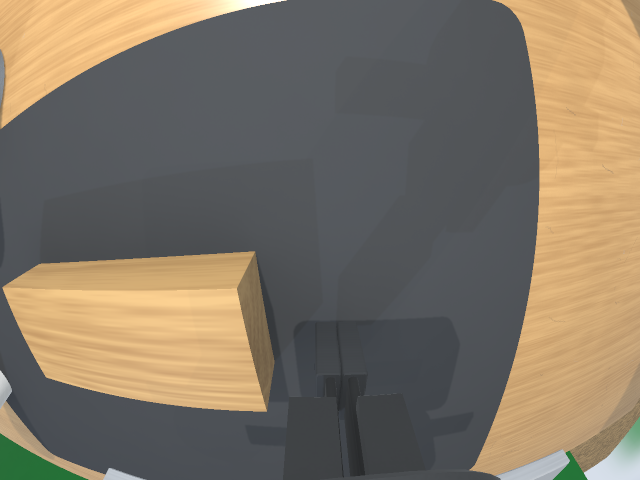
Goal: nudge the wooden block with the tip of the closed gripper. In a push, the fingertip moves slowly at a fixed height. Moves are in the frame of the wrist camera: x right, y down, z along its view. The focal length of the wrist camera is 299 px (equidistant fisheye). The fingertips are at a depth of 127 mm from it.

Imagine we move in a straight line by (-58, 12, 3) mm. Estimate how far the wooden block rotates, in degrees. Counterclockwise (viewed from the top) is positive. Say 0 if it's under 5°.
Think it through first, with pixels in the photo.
The push goes from (334, 345) to (212, 362).
In the photo, it goes mostly left.
The center of mass is at (121, 330). Projected to the push's height, it's at (124, 326).
The push's line passes below the center of mass.
Pushing left, below the center of mass, turns it clockwise.
Answer: -8

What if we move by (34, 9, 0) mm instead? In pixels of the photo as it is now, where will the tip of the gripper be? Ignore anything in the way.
(407, 360)
